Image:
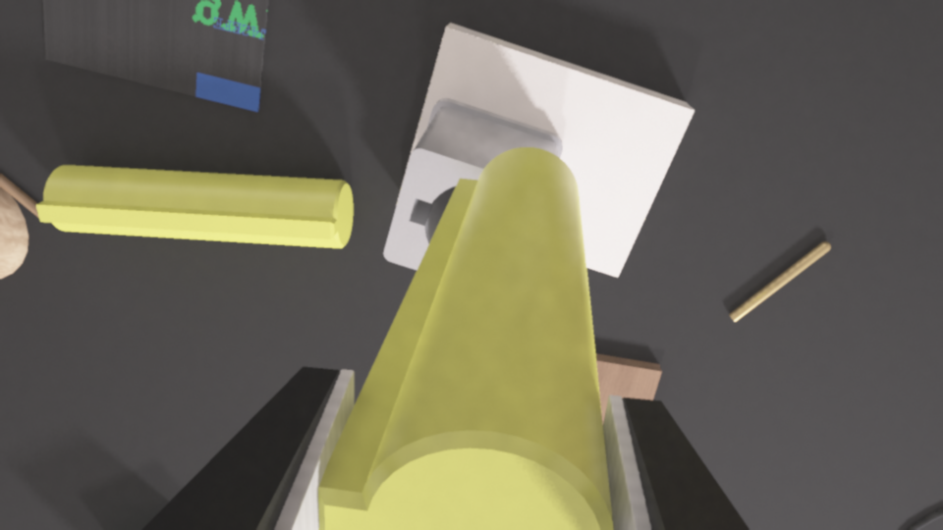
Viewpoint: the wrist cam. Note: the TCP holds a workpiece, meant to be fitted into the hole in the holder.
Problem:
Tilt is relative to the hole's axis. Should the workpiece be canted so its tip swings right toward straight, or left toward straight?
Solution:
Left
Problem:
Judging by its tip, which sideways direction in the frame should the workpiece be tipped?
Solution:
Left
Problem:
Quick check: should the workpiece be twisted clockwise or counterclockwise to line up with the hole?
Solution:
clockwise
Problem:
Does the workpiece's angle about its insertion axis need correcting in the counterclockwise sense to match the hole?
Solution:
No.
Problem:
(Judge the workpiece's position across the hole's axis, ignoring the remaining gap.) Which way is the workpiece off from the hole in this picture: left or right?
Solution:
right
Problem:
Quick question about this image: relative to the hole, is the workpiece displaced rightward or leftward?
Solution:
It's displaced rightward.
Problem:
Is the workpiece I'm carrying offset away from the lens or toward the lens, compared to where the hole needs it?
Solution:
It's offset toward the lens.
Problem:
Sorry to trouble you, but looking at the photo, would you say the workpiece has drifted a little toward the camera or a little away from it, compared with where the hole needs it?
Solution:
toward
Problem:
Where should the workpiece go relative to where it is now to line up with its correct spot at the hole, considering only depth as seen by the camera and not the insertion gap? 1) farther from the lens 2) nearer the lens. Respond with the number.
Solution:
1
